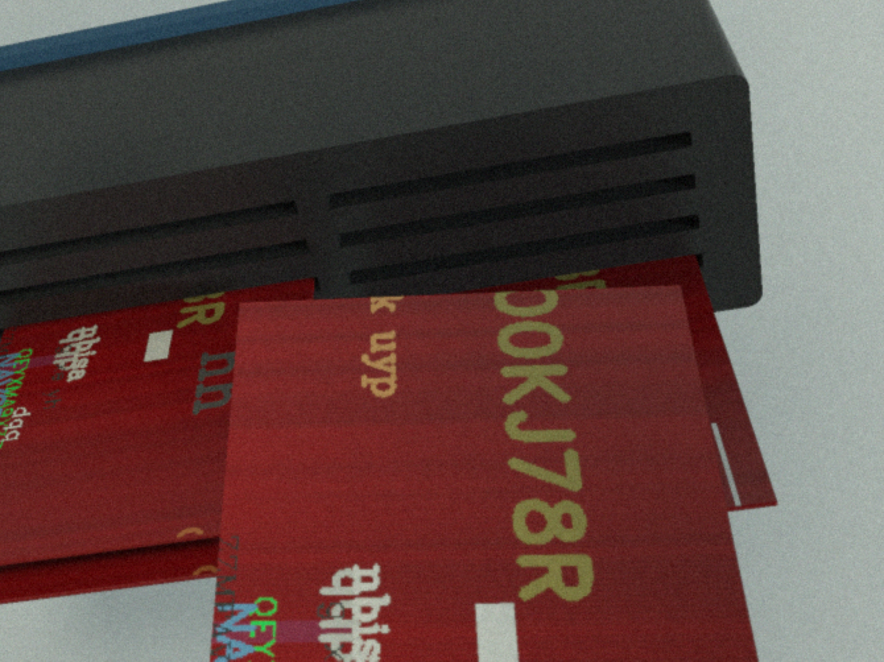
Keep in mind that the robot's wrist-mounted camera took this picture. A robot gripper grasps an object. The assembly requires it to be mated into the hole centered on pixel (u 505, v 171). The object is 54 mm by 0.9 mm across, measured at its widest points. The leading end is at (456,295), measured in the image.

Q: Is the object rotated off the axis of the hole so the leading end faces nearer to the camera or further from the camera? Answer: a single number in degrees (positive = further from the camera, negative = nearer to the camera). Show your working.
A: If it were straight, the object would be seen about 38° from end-on
It's seen about 51° from end-on
Its tail end leans 51 - 38 = 13° further from the camera, so its leading end points nearer to the camera
=> -13
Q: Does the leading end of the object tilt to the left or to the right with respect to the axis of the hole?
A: Right
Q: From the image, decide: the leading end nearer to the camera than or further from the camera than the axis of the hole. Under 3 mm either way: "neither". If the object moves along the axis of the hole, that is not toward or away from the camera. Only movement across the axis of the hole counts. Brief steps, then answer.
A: Leading end at (456,295), hole at (505,171)
Gap along the axis ≈ 42.3 mm
Pushed straight in, it lands at (442,120)
Its miss has a component of 57.8 px nearer to the camera
Scale that way ≈ 5.6 px/mm
Offset = 57.8 / 5.6 = 10.3 mm
=> Nearer
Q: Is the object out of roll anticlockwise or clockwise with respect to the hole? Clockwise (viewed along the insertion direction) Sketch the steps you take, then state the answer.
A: Across its leading end, its midline runs from (251,303) to (668,287)
Matched to the hole, that would run from (256,321) to (668,268)
So it's rolled about 8° clockwise
=> Clockwise
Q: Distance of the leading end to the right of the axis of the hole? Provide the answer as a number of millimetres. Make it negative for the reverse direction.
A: -8.5
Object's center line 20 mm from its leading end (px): (464,432)
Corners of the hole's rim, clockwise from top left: (325,194), (690,131), (692,146), (329,209)
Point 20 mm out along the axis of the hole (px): (516,248)
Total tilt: 13 degrees
